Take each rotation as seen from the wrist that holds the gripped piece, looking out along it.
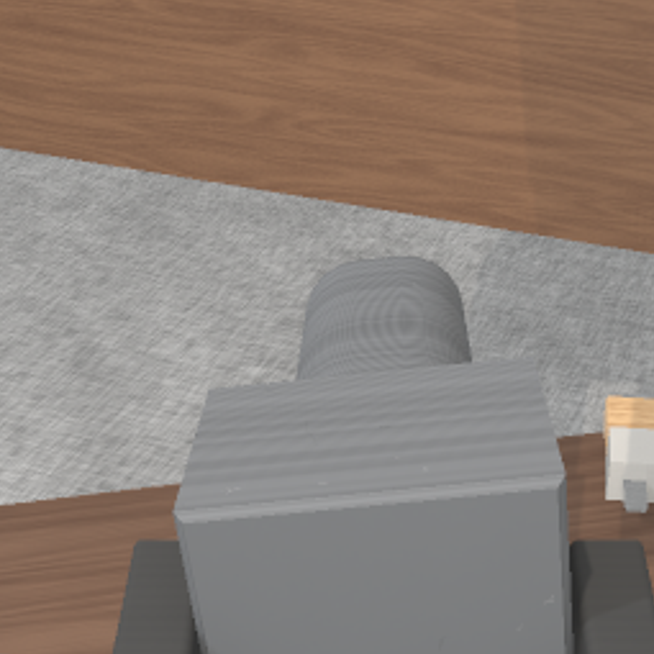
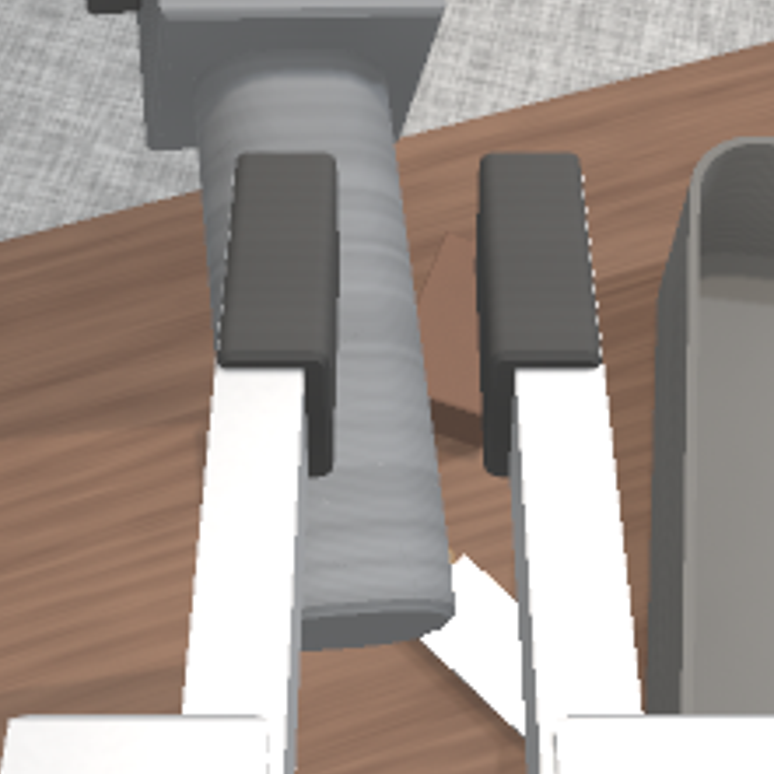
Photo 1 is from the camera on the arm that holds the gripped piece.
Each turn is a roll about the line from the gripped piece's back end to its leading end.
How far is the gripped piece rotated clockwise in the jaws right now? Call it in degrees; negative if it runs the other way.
-6
